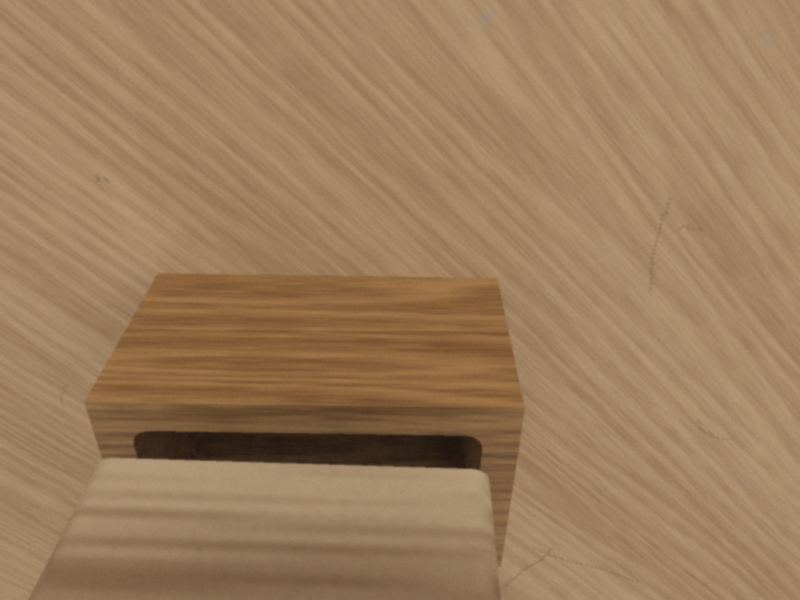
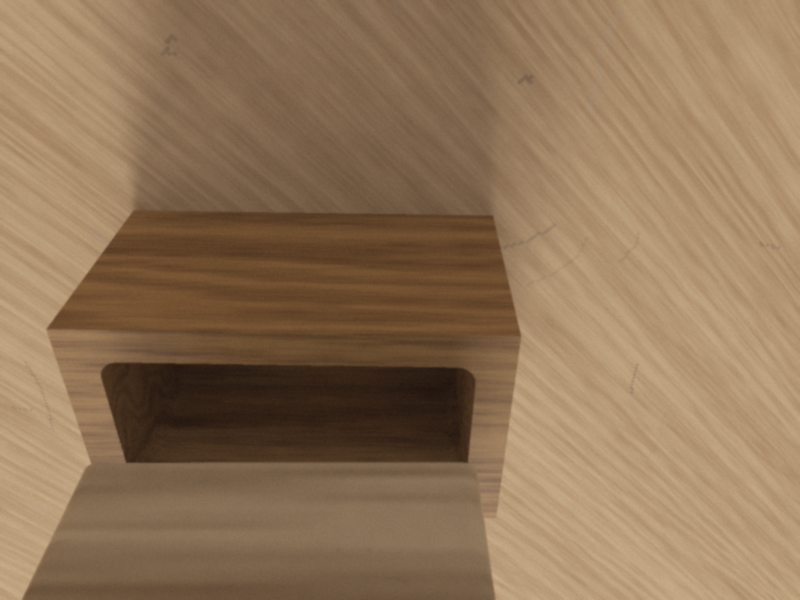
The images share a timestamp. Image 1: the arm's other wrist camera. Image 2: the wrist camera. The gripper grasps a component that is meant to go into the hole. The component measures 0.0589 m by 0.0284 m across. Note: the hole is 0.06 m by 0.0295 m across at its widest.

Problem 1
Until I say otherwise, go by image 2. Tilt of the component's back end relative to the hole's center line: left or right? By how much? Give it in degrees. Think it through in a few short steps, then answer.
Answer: Leading end at (287, 525)
10 mm back along its center line: (279, 580)
If it were straight, that would be at (278, 580)
The difference has a component of 1.4 px right
At about 6.82 px/mm, that's 1.4 / 6.82 = 0.2 mm
Its back end leans asin(0.2 / 10) = 1° that way, so its leading end points left
So: right, 1 degree
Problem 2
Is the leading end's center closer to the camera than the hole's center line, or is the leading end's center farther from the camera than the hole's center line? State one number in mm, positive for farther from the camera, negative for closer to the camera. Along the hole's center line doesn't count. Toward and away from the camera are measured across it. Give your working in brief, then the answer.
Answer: Image 2: leading end at (287, 525), hole at (293, 433)
Image 1: leading end at (297, 525), hole at (311, 492)
Let g be the gap along the axis, d the offset away from image 2's camera, and s the offset to the right in image 2
s ≈ 1.7 mm
In image 2 it looks 14.4 mm out along the axis: 0.71 g + 0.71 d - 0.01 s = 14.4
In image 1 it looks 5.3 mm out along the axis: 0.76 g - 0.65 d - 0.03 s = 5.3
Solving: g = 13.2 mm, d = 7.1 mm
So: +7.1
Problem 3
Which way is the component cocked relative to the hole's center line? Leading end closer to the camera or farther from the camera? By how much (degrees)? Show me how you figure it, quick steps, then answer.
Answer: Leading end at (287, 525)
10 mm back along its center line: (279, 580)
If it were straight, that would be at (278, 580)
The difference has a component of 0.3 px closer to the camera
At about 4.1 px/mm, that's 0.3 / 4.1 = 0.1 mm
Its back end leans asin(0.1 / 10) = 1° that way, so its leading end points farther from the camera
So: farther, 1 degree
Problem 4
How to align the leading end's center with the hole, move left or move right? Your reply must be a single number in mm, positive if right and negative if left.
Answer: -1.7
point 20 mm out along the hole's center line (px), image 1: (297, 591)
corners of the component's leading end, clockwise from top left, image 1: (93, 456), (490, 469), (476, 585), (132, 573)
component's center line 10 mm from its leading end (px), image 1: (287, 581)
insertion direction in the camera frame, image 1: [0.01, -0.56, 0.83]
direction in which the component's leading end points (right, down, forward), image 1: [0.03, -0.56, 0.83]
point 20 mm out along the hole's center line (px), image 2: (275, 530)
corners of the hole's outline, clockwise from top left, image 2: (96, 362), (477, 367), (464, 494), (134, 489)
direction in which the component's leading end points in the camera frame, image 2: [-0.01, -0.55, 0.83]
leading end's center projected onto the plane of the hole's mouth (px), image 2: (298, 463)
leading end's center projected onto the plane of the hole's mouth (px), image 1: (307, 463)
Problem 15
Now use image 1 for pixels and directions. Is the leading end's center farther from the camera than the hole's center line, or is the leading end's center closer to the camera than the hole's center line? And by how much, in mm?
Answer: closer, 7.2 mm
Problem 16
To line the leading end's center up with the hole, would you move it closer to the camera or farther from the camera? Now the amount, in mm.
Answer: farther, 7.2 mm
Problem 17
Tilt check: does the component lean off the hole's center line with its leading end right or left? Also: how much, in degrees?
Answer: right, 1 degree
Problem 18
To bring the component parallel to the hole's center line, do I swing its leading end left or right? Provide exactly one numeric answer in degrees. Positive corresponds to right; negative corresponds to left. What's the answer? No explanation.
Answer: -1
